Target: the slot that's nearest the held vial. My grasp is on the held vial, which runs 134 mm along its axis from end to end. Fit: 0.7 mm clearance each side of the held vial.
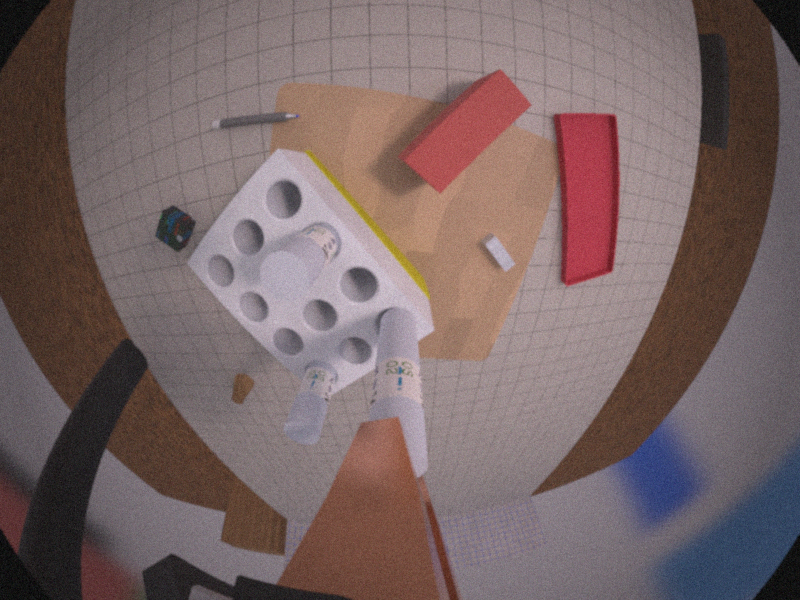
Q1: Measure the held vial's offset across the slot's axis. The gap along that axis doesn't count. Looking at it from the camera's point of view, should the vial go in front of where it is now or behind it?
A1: behind

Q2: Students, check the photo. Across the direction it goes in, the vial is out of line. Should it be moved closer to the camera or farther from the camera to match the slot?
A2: Farther

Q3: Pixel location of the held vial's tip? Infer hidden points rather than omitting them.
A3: [398, 322]

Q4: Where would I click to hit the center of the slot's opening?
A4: [393, 325]

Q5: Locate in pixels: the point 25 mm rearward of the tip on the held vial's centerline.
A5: [398, 339]

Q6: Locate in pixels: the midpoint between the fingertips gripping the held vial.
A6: [392, 443]

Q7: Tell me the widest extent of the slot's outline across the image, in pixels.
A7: 36

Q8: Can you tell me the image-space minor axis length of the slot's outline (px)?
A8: 31

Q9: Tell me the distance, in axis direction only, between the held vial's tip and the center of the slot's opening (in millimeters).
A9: 2.2

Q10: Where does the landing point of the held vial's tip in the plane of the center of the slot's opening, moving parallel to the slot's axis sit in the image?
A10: [398, 321]

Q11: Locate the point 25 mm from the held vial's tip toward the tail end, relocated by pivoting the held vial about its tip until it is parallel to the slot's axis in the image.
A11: [398, 339]
